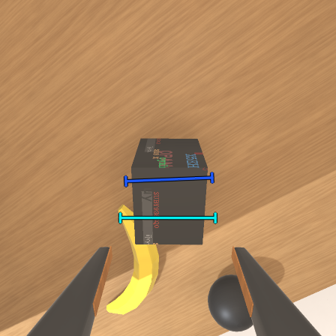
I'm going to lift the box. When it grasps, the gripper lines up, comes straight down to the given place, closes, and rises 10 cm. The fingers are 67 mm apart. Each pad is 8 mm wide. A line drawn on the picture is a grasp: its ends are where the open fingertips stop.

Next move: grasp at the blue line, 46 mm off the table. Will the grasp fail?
No.
